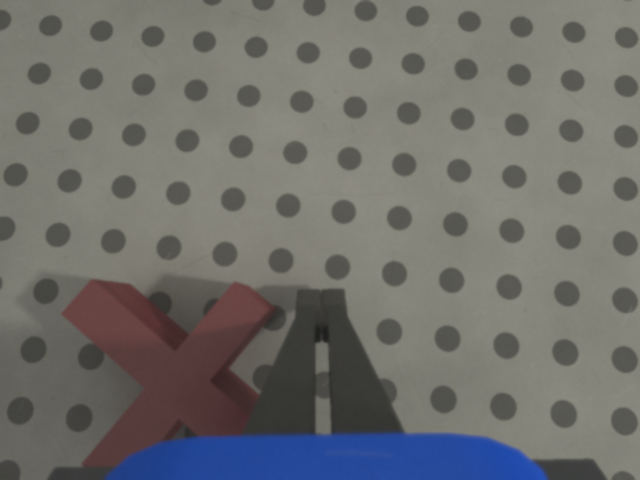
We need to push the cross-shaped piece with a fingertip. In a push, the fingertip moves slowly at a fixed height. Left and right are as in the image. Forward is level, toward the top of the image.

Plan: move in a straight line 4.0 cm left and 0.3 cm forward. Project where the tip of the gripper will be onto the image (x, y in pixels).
[217, 287]

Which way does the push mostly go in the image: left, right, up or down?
left

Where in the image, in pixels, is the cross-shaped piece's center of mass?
[190, 377]

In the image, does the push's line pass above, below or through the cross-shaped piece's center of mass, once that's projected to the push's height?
Above it

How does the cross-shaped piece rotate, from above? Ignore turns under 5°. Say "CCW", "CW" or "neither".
CCW

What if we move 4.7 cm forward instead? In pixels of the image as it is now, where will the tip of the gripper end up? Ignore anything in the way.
[321, 176]

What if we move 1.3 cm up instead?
[321, 295]
